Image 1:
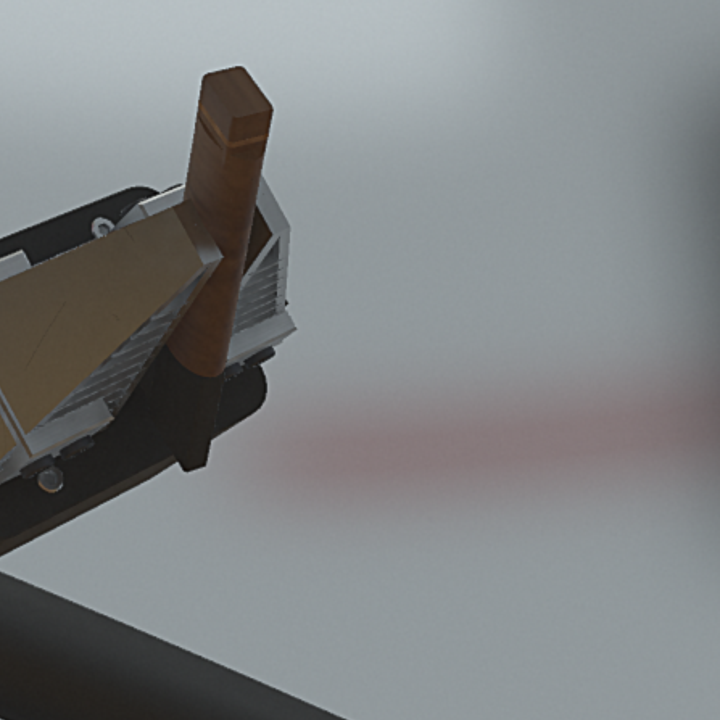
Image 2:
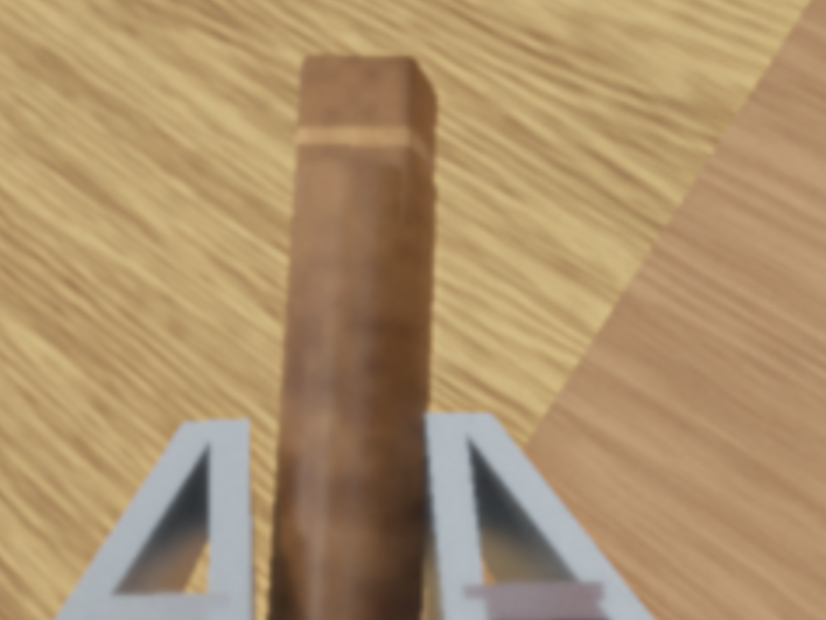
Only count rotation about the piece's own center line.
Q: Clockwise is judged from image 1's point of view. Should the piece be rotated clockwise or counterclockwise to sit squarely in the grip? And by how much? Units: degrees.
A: counterclockwise, 12.2°

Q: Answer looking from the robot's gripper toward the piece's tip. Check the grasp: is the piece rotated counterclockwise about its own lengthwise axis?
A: yes

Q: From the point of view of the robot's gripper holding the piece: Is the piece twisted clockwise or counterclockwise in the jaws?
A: counterclockwise

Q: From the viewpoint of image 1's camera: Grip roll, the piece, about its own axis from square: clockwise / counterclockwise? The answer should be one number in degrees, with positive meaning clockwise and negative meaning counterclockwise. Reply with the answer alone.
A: 12.2
